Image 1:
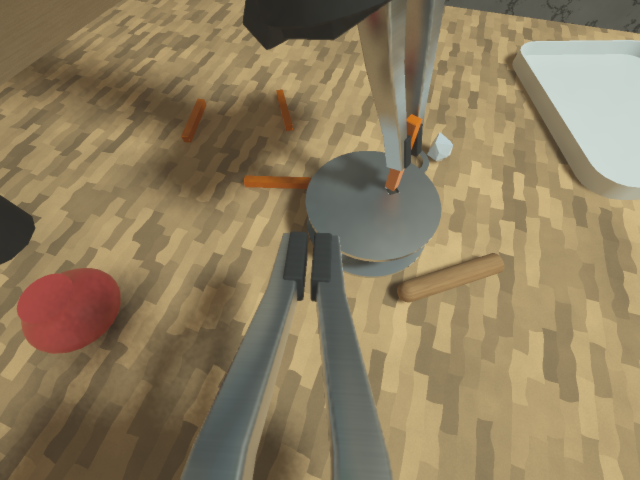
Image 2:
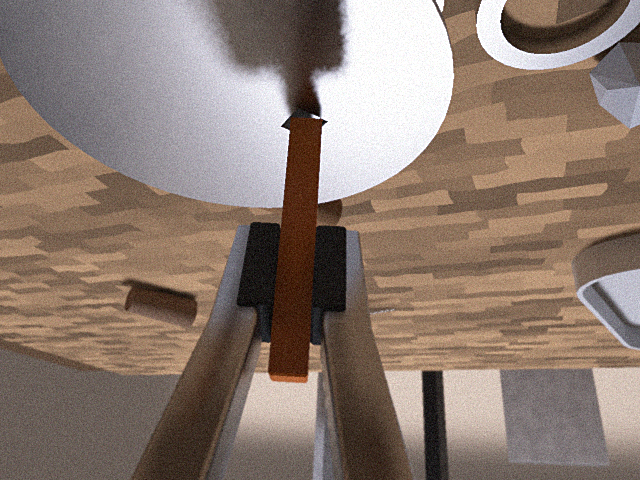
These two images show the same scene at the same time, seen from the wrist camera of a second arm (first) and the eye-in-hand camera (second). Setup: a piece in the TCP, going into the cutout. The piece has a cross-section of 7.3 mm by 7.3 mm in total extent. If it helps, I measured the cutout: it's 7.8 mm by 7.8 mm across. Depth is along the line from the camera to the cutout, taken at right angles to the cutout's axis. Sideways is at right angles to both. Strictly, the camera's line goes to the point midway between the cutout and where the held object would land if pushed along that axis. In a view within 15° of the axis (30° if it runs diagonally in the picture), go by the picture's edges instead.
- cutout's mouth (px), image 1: [392, 189]
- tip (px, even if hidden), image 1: [391, 186]
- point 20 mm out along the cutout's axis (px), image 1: [398, 170]
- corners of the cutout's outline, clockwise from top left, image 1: [385, 187], [394, 184], [399, 192], [389, 194]
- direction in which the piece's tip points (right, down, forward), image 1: [0.01, 0.49, 0.87]
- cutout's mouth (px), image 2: [303, 123]
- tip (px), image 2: [306, 126]
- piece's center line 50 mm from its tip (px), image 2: [291, 334]
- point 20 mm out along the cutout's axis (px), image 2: [298, 195]
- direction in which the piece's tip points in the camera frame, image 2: [0.06, -0.90, 0.43]
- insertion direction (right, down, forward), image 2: [0.06, -0.90, 0.43]
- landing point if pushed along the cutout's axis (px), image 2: [307, 120]
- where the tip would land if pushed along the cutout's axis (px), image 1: [391, 187]
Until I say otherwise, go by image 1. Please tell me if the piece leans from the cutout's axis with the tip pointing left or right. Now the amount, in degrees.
0 degrees
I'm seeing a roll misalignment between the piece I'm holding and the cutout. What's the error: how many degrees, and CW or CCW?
31° CCW
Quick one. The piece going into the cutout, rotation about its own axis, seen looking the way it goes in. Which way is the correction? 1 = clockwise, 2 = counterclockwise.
1
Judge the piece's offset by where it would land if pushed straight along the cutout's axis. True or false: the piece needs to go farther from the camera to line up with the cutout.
False
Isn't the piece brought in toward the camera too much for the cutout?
No
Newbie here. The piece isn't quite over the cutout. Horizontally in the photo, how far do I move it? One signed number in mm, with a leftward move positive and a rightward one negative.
-1.1 mm
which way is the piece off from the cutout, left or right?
left
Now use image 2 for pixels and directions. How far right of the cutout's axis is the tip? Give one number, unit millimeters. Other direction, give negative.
0.7
